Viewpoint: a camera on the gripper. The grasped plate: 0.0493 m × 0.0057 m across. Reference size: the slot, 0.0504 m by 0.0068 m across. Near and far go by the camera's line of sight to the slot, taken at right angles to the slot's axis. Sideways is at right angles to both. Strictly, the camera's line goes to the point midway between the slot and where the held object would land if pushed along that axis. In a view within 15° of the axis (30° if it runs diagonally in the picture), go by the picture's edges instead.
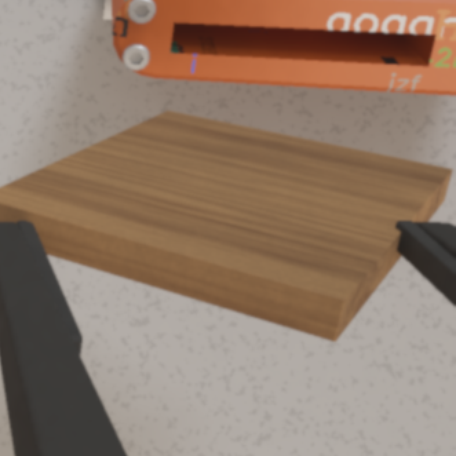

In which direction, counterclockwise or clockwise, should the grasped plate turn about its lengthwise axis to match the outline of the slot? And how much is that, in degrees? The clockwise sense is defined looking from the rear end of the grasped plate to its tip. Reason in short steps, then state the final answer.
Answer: Across its tip, its midline runs from (165, 124) to (449, 184)
Matched to the slot, that would run from (165, 127) to (449, 181)
So it's rolled about 1° clockwise
=> Counterclockwise, 1°

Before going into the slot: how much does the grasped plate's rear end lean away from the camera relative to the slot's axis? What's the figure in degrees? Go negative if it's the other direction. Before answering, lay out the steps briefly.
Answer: Tip at (297, 152)
50 mm back along its center line: (203, 218)
If it were straight, that would be at (352, 285)
The difference has a component of 98.4 px toward the camera
At about 6.2 px/mm, that's 98.4 / 6.2 = 15.9 mm
Its rear end leans asin(15.9 / 50) = 19° that way, so its tip points away from the camera
=> -19

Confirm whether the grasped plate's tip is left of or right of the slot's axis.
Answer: Left

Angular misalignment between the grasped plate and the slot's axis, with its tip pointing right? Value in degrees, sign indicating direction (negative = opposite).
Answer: 17

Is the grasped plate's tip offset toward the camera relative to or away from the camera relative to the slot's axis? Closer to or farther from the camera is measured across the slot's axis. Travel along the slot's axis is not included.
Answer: Away

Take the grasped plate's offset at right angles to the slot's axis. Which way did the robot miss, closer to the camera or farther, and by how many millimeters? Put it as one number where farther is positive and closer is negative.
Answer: +6.1 mm
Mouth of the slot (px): (298, 44)
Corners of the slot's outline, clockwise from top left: (173, 22), (436, 34), (428, 66), (169, 53)
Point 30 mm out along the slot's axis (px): (324, 91)
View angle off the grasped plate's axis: 18°
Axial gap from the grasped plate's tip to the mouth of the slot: 37.1 mm
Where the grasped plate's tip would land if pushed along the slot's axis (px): (270, 86)
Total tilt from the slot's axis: 25°
